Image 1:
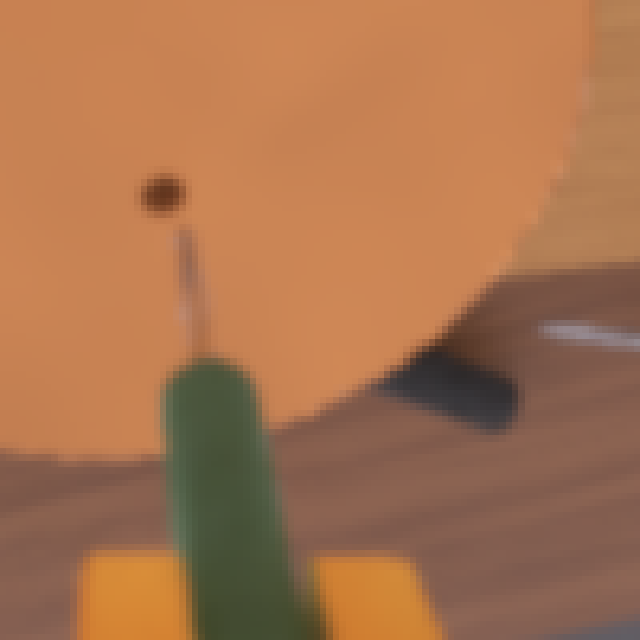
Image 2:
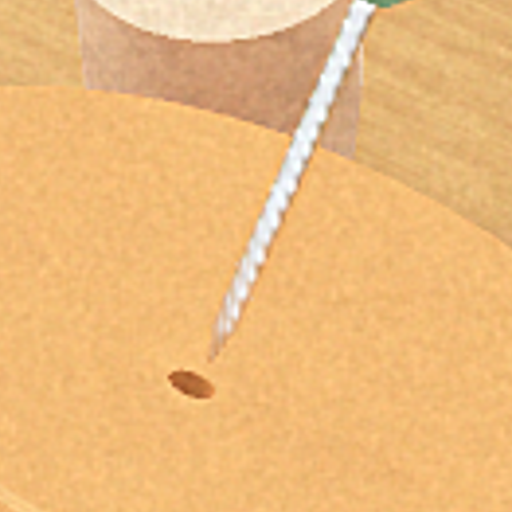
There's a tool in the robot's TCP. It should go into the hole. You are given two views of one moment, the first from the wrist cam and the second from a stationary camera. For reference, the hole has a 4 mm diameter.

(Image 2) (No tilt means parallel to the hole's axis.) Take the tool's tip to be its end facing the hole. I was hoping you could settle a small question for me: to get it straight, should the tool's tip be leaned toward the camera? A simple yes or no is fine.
No

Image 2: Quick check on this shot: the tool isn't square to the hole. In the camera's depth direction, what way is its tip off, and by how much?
Toward the camera, 12.8°

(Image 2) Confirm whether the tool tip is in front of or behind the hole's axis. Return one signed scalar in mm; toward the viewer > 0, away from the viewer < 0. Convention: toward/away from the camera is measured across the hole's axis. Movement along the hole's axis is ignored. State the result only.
1.6

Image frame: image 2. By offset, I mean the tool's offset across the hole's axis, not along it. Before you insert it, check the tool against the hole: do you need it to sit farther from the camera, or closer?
Farther

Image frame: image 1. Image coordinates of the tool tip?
[183, 226]

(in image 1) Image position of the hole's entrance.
[163, 195]

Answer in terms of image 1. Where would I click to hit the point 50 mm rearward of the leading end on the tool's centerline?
[225, 510]

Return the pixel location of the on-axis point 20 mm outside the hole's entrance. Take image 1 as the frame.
[198, 330]

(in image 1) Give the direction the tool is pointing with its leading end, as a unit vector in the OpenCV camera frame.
[0.00, -0.33, 0.94]

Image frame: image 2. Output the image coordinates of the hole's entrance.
[192, 384]

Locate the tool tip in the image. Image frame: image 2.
[209, 361]

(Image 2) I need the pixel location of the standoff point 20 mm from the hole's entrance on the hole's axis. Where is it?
[275, 179]

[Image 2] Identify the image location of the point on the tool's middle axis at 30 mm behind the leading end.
[355, 27]

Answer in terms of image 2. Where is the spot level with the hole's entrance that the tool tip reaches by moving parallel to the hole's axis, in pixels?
[195, 396]

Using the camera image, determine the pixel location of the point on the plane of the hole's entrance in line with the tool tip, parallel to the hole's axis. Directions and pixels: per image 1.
[178, 205]

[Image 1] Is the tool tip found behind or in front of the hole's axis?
Behind
